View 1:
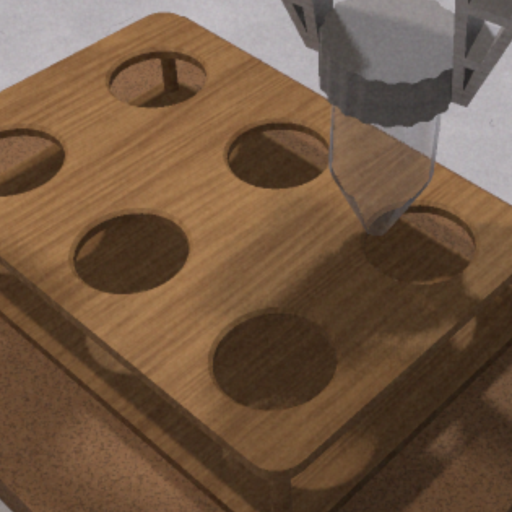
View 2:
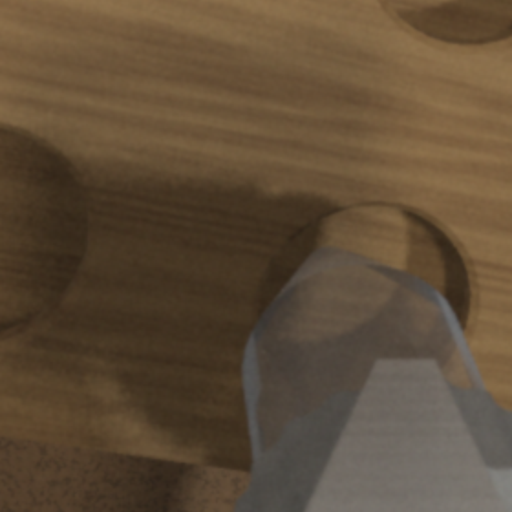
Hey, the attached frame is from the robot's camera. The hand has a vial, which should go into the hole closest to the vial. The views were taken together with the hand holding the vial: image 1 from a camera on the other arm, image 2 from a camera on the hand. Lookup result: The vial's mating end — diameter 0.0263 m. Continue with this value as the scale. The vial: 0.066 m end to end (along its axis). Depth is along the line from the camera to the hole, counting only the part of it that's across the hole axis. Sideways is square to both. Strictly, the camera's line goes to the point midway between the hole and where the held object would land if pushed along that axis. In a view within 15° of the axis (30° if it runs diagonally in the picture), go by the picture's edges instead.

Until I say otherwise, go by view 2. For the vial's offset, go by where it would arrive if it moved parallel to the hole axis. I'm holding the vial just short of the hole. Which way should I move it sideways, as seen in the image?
Right.

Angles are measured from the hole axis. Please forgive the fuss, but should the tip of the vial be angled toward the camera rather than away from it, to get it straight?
No

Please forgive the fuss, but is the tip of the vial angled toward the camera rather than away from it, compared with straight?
Yes

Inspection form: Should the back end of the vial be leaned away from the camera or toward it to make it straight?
The back end should be leaned 3° toward the camera.

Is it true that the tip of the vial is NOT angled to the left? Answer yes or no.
yes

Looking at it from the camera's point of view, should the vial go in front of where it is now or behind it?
behind

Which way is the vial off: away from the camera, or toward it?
toward

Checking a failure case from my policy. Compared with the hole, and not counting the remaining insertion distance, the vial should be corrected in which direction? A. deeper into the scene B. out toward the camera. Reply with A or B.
A
